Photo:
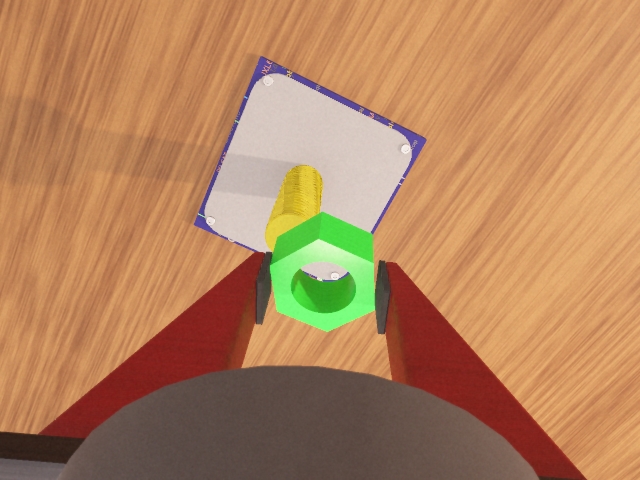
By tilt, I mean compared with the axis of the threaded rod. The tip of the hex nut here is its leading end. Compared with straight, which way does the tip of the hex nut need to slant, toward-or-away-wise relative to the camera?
Away from the camera
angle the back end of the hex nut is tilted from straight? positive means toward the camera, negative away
-9°
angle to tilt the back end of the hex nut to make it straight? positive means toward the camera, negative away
+9°
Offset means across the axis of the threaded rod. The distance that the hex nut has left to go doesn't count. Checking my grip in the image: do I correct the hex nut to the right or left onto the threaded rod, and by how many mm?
Left, 14 mm
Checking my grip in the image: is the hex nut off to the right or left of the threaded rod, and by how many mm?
Right, 14 mm
